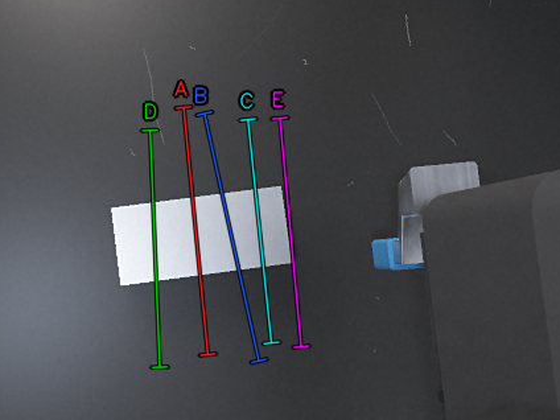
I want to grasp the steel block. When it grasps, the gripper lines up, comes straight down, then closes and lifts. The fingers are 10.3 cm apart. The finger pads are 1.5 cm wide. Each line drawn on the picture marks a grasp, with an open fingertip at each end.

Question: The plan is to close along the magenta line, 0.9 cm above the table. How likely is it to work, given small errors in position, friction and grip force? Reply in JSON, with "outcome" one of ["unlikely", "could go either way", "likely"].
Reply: {"outcome": "likely"}
